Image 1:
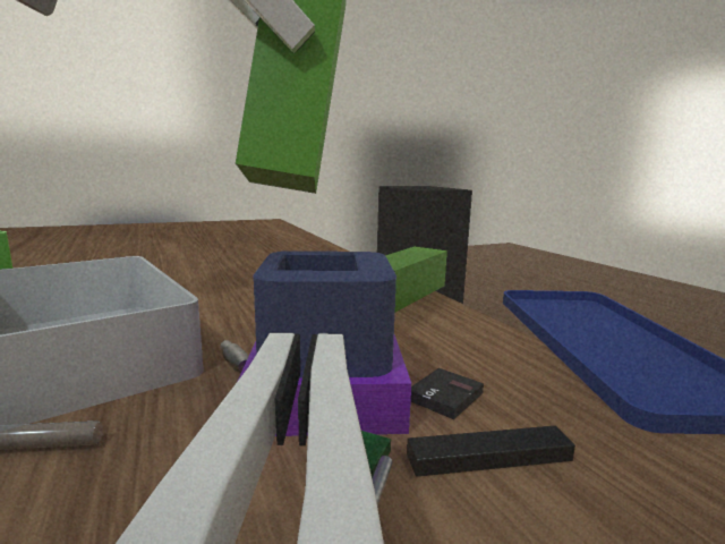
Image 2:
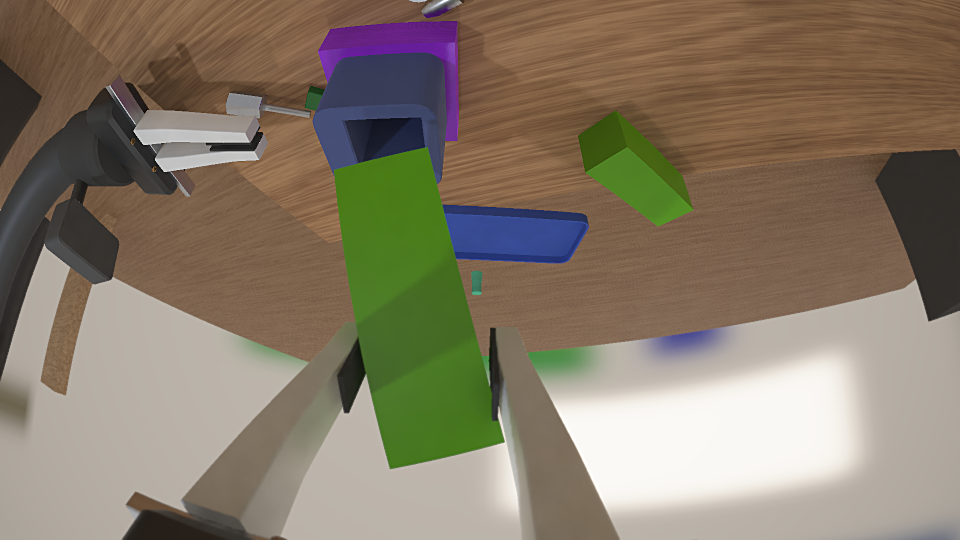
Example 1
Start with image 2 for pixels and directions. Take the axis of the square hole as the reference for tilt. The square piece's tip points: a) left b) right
a
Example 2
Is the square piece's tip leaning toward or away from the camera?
It's leaning toward the camera.
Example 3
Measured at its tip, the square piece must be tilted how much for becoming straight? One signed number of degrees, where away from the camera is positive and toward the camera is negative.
+4°
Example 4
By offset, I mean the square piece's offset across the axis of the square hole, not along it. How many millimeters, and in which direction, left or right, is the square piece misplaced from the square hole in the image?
3.6 mm, right
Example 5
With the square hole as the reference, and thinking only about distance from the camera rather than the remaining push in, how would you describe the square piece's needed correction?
Further from the camera
